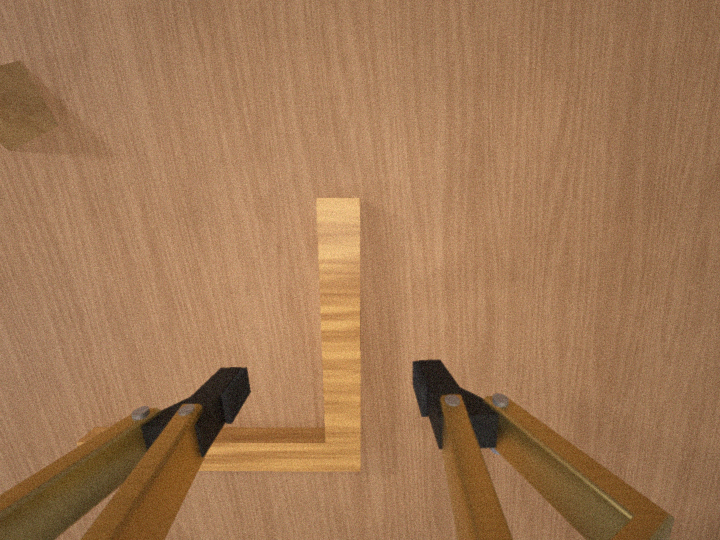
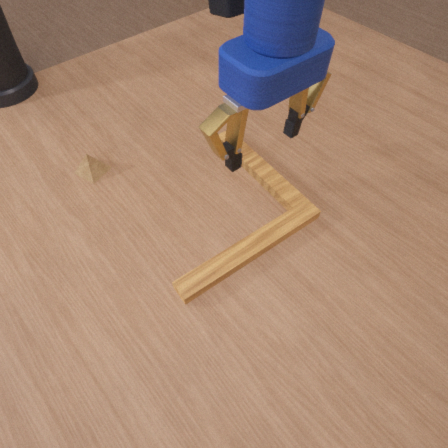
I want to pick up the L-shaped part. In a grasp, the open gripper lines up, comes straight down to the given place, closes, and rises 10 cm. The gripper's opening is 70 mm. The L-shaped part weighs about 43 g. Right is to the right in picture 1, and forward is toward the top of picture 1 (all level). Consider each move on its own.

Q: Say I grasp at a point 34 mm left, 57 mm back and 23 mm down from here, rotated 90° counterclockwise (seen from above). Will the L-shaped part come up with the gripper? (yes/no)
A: no

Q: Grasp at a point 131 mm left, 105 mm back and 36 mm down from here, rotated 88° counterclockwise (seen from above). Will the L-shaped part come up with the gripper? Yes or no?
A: No

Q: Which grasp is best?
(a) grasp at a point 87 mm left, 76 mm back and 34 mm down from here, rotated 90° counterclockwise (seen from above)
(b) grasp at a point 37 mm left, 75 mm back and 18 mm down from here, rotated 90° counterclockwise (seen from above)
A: (a)

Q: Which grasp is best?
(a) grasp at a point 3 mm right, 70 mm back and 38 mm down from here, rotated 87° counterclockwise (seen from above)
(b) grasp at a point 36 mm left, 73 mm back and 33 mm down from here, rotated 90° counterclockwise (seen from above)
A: (b)

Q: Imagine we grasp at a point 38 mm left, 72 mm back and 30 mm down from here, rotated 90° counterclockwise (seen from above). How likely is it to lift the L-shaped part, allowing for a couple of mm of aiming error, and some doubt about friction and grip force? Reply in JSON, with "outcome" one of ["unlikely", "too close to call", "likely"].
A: {"outcome": "too close to call"}
